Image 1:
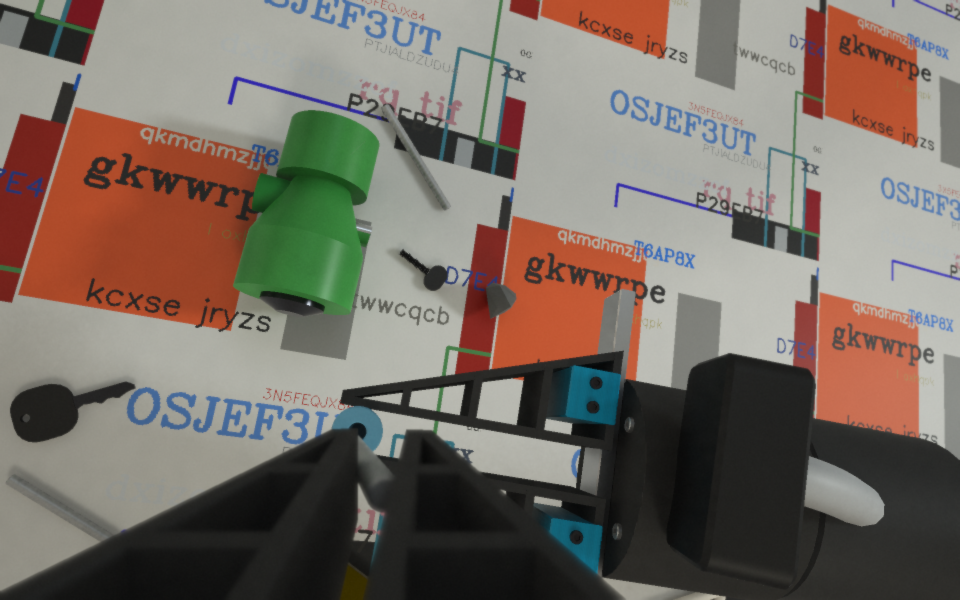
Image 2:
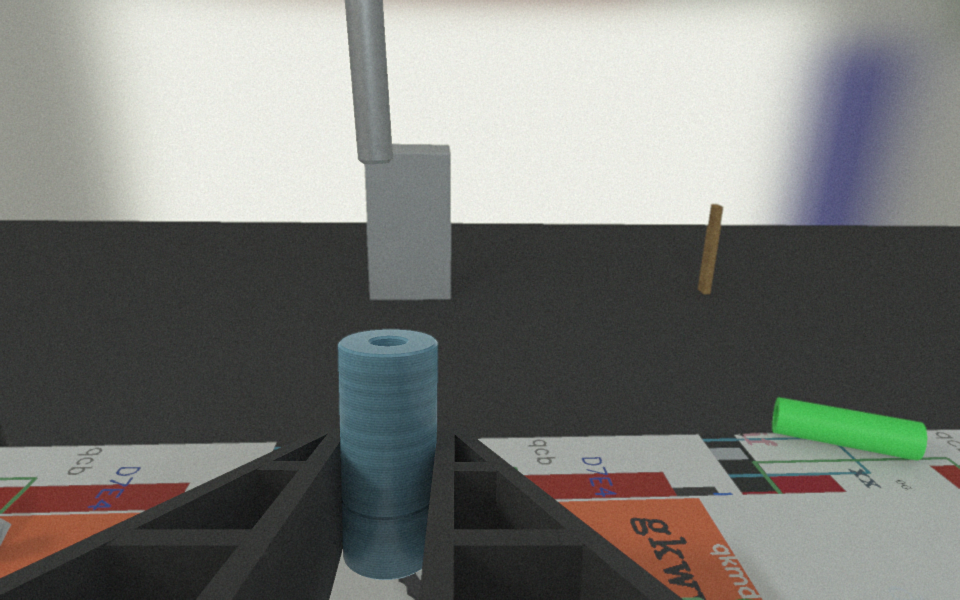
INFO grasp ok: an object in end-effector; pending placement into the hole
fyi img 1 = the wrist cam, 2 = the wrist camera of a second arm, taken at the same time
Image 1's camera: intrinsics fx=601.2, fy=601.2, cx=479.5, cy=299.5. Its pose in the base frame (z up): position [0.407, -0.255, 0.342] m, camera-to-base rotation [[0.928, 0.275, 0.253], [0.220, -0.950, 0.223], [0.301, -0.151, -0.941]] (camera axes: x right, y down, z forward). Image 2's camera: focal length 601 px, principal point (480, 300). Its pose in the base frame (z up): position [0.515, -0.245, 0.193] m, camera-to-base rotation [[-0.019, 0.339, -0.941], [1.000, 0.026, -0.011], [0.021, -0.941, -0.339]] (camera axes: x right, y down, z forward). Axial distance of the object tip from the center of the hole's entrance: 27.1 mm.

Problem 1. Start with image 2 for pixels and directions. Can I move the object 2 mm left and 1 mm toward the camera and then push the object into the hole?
No. That move goes the wrong way. Tilt the object's tail end 3.6° right and 7.3° away from the camera, pivoting on its tip. Move the object 2 mm right and 1 mm toward the camera. Then guide it straight in.
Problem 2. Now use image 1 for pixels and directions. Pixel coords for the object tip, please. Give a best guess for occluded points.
(349, 440)
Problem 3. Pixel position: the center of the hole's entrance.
(357, 431)
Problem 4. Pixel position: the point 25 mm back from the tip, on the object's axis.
(357, 453)
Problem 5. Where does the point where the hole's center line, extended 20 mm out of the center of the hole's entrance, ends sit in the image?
(354, 433)
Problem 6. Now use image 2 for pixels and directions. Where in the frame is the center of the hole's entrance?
(388, 340)
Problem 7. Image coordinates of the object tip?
(375, 162)
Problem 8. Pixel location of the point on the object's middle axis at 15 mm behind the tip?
(367, 53)
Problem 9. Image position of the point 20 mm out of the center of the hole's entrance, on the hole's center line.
(387, 211)
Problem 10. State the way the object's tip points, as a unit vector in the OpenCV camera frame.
[0.02, 0.95, 0.32]
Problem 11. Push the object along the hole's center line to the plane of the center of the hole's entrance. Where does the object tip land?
(377, 339)
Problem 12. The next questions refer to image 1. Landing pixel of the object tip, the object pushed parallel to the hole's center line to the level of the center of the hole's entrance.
(353, 437)
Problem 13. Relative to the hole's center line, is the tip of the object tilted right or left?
left
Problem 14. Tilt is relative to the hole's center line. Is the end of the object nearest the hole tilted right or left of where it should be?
left
